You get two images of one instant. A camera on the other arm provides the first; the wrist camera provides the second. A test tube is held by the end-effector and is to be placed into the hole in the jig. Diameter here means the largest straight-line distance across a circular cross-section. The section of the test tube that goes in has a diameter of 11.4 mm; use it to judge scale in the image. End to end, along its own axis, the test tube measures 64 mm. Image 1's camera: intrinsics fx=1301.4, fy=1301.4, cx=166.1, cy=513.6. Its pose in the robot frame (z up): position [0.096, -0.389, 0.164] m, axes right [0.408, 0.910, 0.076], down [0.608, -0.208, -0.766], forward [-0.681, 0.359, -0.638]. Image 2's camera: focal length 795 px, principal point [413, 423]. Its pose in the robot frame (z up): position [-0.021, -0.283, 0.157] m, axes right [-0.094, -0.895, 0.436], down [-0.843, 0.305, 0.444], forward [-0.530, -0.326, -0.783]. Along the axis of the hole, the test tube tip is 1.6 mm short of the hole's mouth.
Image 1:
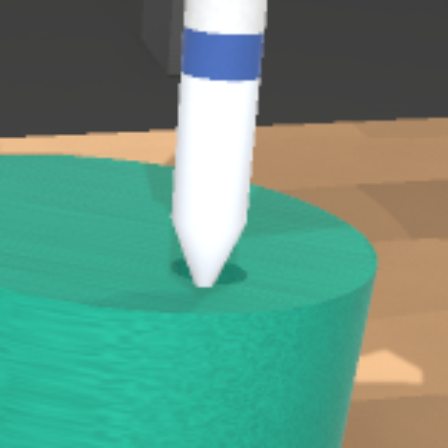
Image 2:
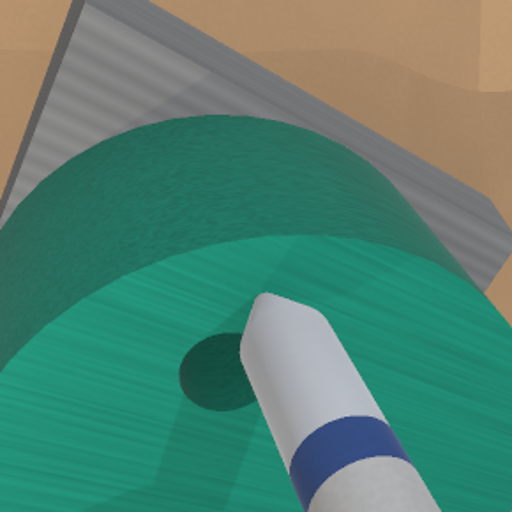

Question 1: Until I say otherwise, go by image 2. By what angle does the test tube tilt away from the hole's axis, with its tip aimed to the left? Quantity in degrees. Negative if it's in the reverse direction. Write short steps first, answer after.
Tip at [265, 302]
30 mm back along its center line: [339, 450]
If it were straight, that would be at [326, 448]
The difference has a component of 12.7 px to the right
At about 9.88 px/mm, that's 12.7 / 9.88 = 1.3 mm
Its back end leans asin(1.3 / 30) = 2° that way, so its tip points to the left
Answer: 2
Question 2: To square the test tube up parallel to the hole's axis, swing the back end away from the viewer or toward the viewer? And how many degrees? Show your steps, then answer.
Tip at [265, 302]
30 mm back along its center line: [339, 450]
If it were straight, that would be at [326, 448]
The difference has a component of 6.8 px away from the viewer
At about 7.23 px/mm, that's 6.8 / 7.23 = 0.9 mm
Its back end leans asin(0.9 / 30) = 2° that way, so its tip points toward the viewer
Answer: toward, 2 deg
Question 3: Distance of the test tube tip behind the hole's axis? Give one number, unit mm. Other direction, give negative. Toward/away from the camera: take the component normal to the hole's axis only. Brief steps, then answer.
Image 2: tip at [265, 302], hole at [227, 373]
Image 1: tip at [203, 284], hole at [208, 270]
Let g be the gap along the axis, d the offset away from image 2's camera, and s the offset to the right in image 2
s ≈ 7.7 mm
In image 2 it looks -7.4 mm out along the axis: 0.58 g + 0.81 d - 0.05 s = -7.4
In image 1 it looks -2.2 mm out along the axis: 0.95 g + 0.25 d - 0.18 s = -2.2
Solving: g = 1.8 mm, d = -9.9 mm
Answer: -9.9
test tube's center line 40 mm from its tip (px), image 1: [225, 11]
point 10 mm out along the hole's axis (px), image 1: [217, 210]
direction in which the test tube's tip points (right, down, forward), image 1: [-0.06, 0.88, 0.48]
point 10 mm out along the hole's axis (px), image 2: [240, 417]
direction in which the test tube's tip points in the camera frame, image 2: [-0.38, -0.61, 0.69]
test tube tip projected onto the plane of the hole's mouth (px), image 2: [262, 296]
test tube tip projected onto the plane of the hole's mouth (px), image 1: [202, 294]
